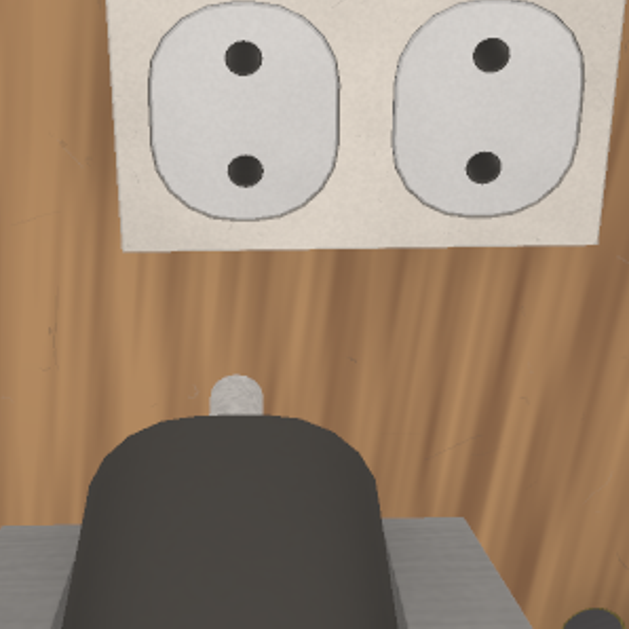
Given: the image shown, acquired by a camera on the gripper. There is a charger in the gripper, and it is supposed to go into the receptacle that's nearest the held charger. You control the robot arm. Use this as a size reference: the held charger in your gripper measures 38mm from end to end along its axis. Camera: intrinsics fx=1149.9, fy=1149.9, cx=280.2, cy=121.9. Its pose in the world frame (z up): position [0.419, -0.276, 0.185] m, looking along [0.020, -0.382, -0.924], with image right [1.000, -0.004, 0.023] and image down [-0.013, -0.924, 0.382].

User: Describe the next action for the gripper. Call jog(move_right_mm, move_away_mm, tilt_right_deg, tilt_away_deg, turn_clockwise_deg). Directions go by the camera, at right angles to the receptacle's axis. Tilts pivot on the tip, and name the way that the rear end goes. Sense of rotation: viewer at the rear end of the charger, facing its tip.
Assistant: jog(0.0, 0.1, 0, 0, 0)
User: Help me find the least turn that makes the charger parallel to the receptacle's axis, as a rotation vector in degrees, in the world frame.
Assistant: [0, 0, 0]
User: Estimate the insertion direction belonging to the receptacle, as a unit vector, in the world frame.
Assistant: [0.00, 0.00, -1.00]
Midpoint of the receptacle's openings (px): (244, 115)
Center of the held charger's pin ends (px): (238, 483)
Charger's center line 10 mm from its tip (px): (237, 568)
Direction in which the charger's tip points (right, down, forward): [-0.02, -0.38, 0.92]
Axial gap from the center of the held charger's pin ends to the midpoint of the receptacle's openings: 85.4 mm
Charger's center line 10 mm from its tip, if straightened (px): (237, 568)
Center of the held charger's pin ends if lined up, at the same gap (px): (239, 484)
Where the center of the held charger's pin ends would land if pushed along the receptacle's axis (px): (244, 115)
